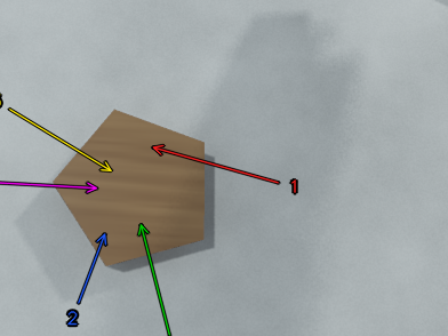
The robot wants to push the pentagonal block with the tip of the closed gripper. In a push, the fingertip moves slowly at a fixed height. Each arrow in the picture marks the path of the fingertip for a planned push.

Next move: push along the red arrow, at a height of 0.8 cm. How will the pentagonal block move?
It slides, and turns counterclockwise by about 30° (seen from above).
